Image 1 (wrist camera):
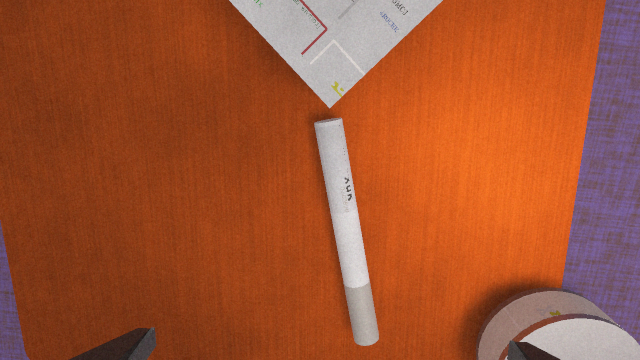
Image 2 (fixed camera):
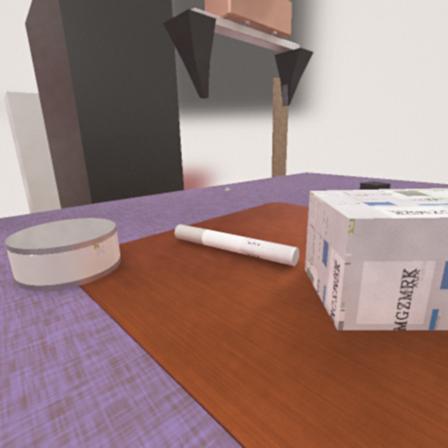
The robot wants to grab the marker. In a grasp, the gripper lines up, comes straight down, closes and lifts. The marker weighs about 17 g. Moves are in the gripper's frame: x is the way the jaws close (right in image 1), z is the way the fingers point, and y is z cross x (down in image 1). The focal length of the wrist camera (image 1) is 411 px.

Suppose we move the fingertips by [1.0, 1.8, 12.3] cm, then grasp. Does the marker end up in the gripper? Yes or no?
No

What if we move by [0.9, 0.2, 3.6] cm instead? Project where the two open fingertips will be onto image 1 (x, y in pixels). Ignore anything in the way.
[220, 283] and [491, 292]

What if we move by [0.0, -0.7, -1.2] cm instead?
[134, 339] and [530, 354]

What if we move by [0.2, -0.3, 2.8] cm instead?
[195, 280] and [482, 290]

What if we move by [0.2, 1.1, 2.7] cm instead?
[195, 316] and [477, 326]

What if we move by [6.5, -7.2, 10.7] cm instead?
[366, 80] and [571, 84]

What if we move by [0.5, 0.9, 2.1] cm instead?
[197, 323] and [492, 333]
